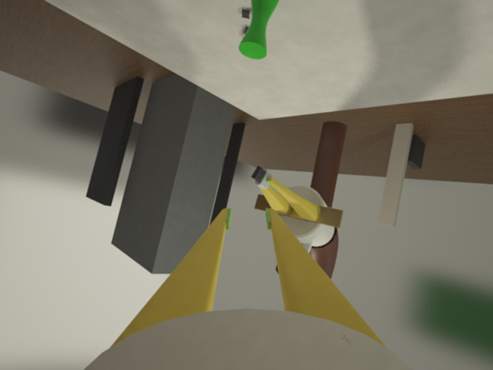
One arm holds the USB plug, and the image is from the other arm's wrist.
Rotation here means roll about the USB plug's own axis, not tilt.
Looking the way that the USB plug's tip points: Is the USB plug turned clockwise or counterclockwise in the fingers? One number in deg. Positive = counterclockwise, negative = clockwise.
16.2
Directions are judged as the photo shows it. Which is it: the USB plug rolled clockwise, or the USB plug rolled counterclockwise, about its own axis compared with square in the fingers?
Clockwise
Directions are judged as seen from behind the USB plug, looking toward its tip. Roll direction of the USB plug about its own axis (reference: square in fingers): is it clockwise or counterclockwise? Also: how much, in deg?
Counterclockwise, 16.2°
